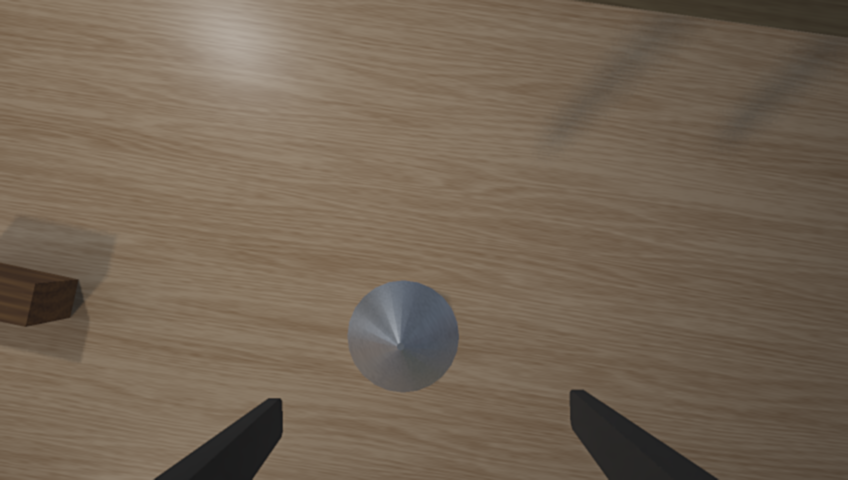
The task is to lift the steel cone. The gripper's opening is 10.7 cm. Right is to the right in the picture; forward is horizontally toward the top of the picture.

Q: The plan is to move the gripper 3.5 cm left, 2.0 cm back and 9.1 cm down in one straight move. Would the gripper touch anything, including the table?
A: No.

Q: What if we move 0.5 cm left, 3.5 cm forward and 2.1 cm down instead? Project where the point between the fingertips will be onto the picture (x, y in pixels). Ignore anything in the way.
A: [414, 309]

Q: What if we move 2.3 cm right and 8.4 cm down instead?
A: [466, 353]
